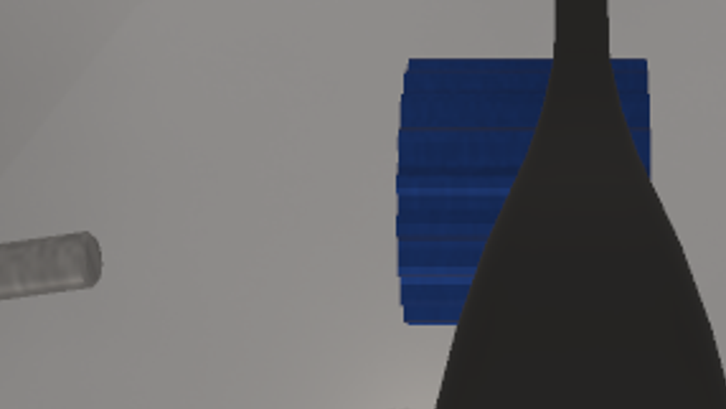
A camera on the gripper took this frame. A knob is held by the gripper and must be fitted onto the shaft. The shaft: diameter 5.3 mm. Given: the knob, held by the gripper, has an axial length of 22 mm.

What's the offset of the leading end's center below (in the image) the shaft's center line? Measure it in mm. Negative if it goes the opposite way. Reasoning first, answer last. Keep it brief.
Leading end at [409, 190], shaft at [93, 258]
Gap along the axis ≈ 30.8 mm
Pushed straight on, it lands at [83, 235]
Its miss has a component of 24.3 px up in the image
Scale that way ≈ 10.84 px/mm
Offset = 24.3 / 10.84 = 2.2 mm
So: -2.2

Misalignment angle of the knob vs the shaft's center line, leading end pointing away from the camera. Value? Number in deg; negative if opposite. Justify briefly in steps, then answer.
If it were straight, the knob would be seen about 80° from end-on
It's seen about 85° from end-on
Its tail end leans 85 - 80 = 5° away from the camera, so its leading end points towards the camera
So: -5

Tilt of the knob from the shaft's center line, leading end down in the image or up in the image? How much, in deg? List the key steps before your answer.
Leading end at [409, 190]
10 mm back along its center line: [518, 190]
If it were straight, that would be at [516, 175]
The difference has a component of 15.0 px down in the image
At about 11.04 px/mm, that's 15.0 / 11.04 = 1.4 mm
Its tail end leans asin(1.4 / 10) = 8° that way, so its leading end points up in the image
So: Up, 8°

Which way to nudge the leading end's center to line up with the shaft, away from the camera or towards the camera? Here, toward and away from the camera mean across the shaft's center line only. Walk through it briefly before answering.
Leading end at [409, 190], shaft at [93, 258]
Gap along the axis ≈ 30.8 mm
Pushed straight on, it lands at [83, 235]
Its miss has a component of 8.4 px towards the camera
Scale that way ≈ 3.83 px/mm
Offset = 8.4 / 3.83 = 2.2 mm
So: Away
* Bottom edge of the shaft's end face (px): [96, 282]
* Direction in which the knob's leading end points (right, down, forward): [-1.00, 0.00, 0.00]
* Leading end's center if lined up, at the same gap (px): [416, 214]
